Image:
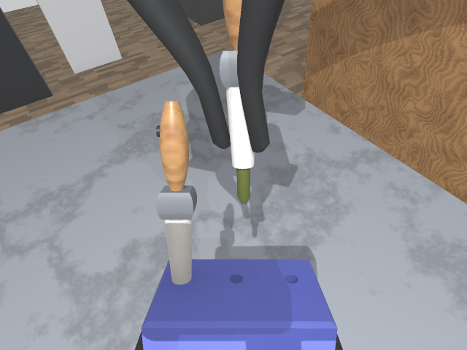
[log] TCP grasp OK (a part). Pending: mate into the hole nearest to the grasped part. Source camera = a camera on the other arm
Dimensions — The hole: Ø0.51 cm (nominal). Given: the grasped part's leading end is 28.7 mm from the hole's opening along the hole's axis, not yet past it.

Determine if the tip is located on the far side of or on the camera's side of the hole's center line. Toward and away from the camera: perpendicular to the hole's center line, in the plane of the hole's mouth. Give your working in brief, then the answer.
Tip at (244, 202), hole at (236, 278)
Gap along the axis ≈ 28.7 mm
Pushed straight in, it lands at (243, 275)
Its miss has a component of 3.5 px away from the camera
Scale that way ≈ 1.69 px/mm
Offset = 3.5 / 1.69 = 2.1 mm
Answer: Far side

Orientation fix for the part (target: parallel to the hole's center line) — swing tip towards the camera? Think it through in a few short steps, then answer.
If it were straight, the part would be seen about 68° from end-on
It's seen about 61° from end-on
Its rear end leans 68 - 61 = 7° towards the camera, so its tip points away from the camera
Answer: Yes

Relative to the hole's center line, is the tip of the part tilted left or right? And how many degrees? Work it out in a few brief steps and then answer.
Tip at (244, 202)
50 mm back along its center line: (240, 43)
If it were straight, that would be at (246, 44)
The difference has a component of 5.5 px left
At about 3.5 px/mm, that's 5.5 / 3.5 = 1.6 mm
Its rear end leans asin(1.6 / 50) = 2° that way, so its tip points right
Answer: 2 degrees right

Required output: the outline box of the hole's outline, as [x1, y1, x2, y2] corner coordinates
[229, 274, 243, 283]

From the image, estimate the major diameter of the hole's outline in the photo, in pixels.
14

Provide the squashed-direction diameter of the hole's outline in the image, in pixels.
9

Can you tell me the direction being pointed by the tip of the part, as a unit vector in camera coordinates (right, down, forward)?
[0.02, 0.92, 0.39]

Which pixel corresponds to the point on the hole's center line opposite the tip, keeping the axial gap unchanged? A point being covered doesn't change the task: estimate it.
(236, 204)

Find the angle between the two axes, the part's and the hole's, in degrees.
7
